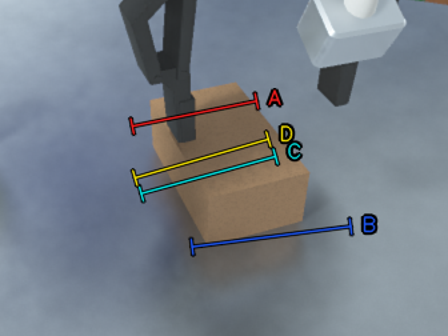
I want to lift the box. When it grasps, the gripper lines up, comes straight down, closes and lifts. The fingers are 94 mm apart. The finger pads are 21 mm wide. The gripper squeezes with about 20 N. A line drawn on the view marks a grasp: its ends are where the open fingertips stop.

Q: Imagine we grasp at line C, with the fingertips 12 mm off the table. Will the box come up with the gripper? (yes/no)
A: yes
